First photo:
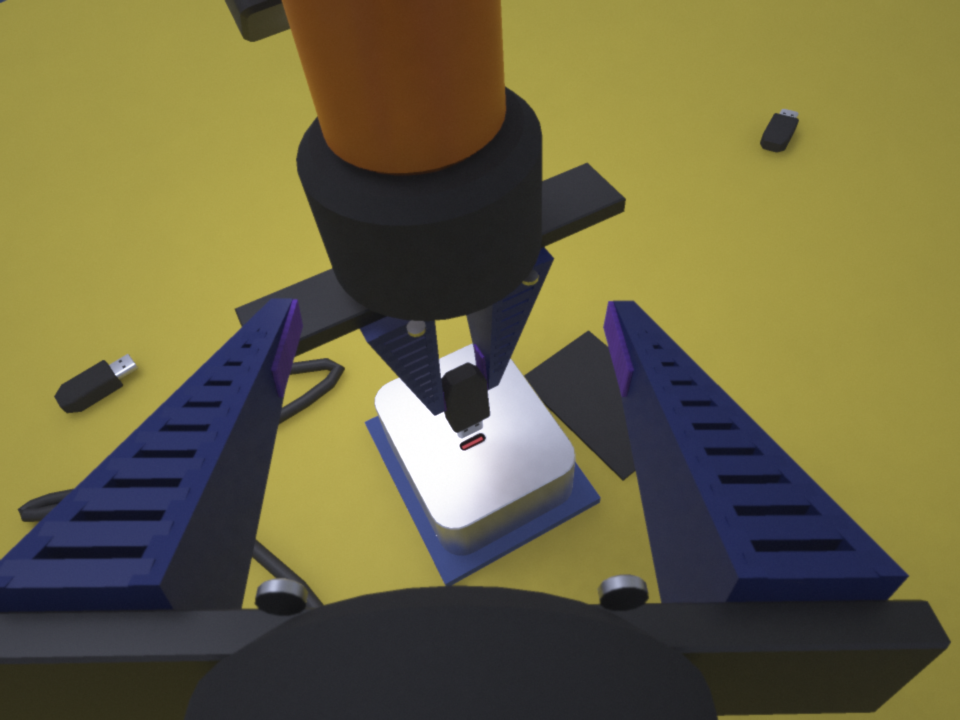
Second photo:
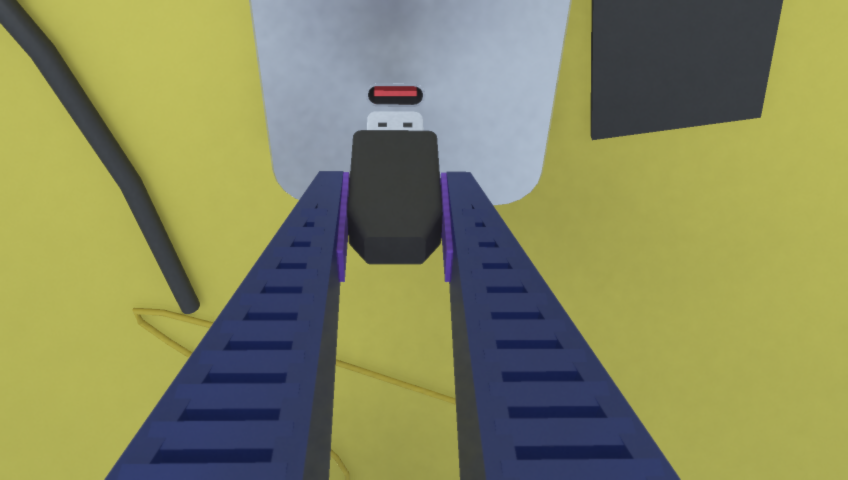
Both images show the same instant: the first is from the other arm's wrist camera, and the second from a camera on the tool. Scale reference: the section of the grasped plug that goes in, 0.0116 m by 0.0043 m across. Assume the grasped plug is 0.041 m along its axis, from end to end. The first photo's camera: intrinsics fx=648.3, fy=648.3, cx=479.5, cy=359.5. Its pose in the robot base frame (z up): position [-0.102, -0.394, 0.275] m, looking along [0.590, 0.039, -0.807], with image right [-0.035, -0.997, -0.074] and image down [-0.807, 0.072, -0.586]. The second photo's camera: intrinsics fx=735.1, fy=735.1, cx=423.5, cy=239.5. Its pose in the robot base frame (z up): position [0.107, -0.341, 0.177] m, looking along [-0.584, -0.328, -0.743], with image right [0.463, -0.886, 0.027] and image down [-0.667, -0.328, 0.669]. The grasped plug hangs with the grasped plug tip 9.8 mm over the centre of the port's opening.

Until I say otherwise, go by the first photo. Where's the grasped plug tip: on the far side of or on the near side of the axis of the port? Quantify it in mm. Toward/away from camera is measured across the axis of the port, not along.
0 mm
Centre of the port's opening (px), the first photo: (472, 441)
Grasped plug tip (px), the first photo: (470, 430)
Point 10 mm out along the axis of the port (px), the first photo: (470, 430)
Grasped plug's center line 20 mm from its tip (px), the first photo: (465, 404)
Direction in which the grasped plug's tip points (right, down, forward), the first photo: [0.07, 0.59, 0.81]
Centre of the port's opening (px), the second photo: (395, 95)
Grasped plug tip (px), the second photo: (395, 119)
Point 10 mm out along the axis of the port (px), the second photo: (395, 120)
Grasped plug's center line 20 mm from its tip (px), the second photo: (395, 177)
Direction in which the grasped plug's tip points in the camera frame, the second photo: [-0.03, -0.67, 0.74]
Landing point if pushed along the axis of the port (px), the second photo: (395, 95)
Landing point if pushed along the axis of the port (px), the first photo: (472, 442)
